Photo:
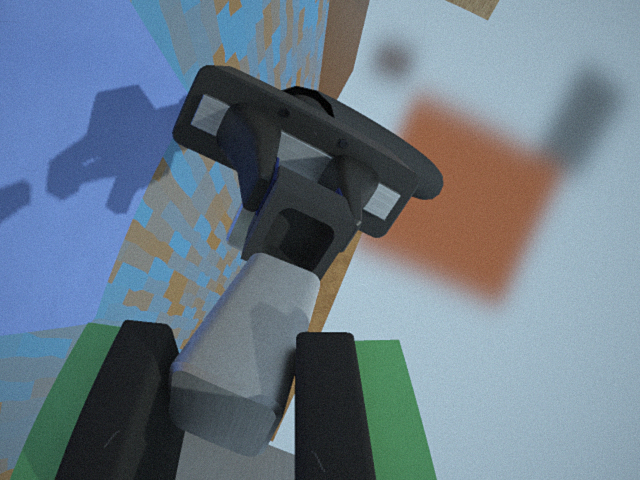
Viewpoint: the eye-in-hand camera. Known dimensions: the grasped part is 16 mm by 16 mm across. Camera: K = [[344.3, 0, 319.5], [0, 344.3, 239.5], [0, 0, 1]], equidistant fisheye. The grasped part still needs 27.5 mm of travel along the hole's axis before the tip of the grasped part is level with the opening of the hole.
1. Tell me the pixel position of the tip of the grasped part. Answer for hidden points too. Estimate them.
[277, 291]
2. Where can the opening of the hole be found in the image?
[297, 242]
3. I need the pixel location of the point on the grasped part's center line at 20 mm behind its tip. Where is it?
[250, 348]
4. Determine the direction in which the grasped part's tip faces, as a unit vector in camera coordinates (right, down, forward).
[0.14, -0.37, 0.92]
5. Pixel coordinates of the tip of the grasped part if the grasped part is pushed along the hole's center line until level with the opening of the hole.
[281, 234]
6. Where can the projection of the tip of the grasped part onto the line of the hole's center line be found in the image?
[299, 300]
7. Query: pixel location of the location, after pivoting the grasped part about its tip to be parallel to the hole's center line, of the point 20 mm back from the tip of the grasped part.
[275, 359]
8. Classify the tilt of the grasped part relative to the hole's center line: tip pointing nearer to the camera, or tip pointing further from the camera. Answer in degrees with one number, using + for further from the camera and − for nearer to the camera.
+6
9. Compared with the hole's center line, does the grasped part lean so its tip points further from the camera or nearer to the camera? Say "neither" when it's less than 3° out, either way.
Further
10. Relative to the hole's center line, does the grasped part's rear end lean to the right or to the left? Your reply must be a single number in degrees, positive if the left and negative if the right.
+12
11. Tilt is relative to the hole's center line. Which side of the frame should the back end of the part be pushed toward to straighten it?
Right
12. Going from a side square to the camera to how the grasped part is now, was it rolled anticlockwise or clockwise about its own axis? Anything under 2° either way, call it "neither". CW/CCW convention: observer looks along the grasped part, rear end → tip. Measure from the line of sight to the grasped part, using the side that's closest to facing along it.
Anticlockwise
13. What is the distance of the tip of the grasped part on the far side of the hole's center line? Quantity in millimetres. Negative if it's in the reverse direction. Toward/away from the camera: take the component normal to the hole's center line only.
-3
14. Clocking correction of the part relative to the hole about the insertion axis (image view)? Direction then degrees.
CW 9 deg
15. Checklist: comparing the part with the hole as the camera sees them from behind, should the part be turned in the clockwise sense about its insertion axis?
Yes
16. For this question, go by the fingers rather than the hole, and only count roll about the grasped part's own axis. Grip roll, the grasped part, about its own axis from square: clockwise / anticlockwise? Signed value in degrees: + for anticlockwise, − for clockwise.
-17
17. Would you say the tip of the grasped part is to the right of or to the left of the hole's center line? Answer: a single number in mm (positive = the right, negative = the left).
-5
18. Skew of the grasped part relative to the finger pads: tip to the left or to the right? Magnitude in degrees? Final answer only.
Right, 11°
